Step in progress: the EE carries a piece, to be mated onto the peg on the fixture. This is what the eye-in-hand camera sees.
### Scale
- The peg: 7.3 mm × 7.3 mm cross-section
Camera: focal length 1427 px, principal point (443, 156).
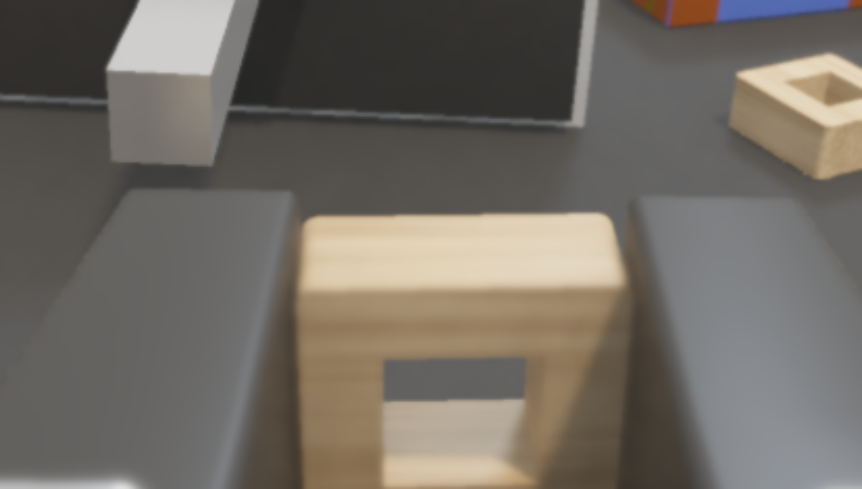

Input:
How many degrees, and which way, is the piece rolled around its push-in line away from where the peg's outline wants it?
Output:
2.6° counterclockwise.
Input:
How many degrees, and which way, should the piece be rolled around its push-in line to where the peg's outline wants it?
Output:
2.6° clockwise.
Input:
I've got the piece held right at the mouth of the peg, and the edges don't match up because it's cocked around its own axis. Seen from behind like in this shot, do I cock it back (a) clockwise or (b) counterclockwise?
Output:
a
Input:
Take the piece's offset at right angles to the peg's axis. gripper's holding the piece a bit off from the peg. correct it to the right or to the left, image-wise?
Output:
to the left
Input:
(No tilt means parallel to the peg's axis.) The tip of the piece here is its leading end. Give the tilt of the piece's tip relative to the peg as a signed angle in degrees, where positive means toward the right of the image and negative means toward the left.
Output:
-2.0°
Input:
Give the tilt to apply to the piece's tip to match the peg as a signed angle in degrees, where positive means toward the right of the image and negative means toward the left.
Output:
+2.0°
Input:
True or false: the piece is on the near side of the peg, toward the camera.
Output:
True
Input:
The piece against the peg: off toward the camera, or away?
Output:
toward the camera
